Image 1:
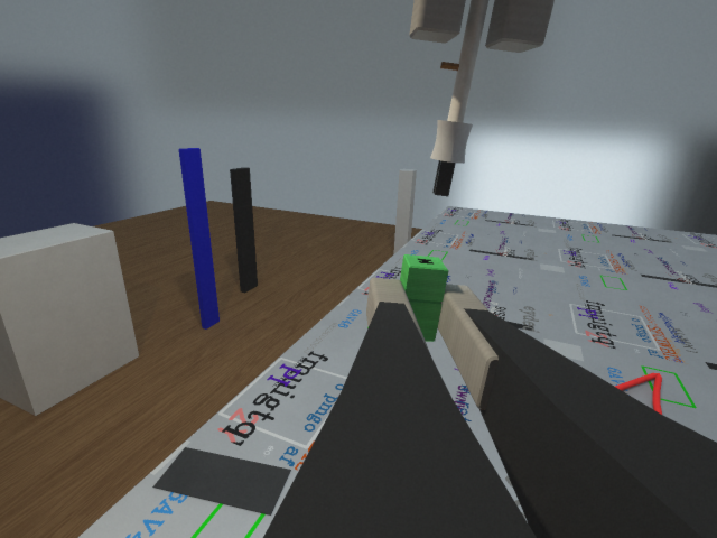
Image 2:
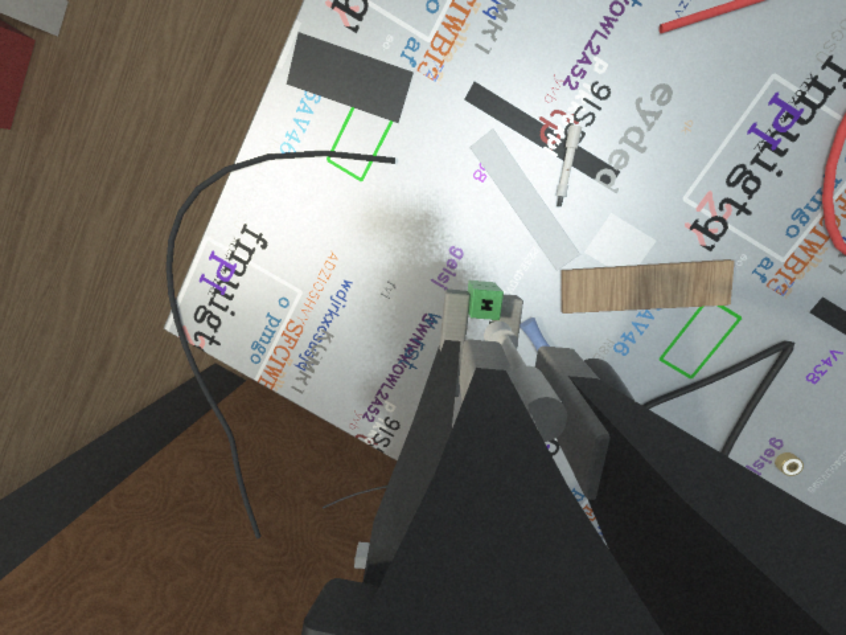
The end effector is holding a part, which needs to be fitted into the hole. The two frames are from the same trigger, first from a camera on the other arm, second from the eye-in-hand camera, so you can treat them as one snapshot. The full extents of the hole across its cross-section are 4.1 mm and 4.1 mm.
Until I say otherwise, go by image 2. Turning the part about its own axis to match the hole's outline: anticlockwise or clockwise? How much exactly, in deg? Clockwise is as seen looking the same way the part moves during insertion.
Unclear from this view: probably between 17° clockwise and 16° anticlockwise. I'd look again from closer, or from another side.
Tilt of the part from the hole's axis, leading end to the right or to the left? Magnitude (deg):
left, 1°
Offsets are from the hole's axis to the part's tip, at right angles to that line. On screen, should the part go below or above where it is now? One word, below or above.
above
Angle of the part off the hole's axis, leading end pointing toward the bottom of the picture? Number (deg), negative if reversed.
-2
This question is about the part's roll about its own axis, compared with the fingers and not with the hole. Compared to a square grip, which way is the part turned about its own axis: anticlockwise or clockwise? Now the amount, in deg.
Can't tell exactly from this view: probably between 21° clockwise and 12° anticlockwise. I'd look again from closer, or from another side.
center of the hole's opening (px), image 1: [425, 261]
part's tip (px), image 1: [440, 194]
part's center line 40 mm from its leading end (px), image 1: [475, 21]
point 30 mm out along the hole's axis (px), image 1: [443, 155]
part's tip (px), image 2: [493, 326]
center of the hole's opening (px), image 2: [487, 305]
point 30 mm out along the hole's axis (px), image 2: [499, 324]
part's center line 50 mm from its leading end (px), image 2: [527, 389]
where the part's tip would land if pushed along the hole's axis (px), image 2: [486, 313]
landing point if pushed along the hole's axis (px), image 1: [428, 265]
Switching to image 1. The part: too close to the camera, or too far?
Too close
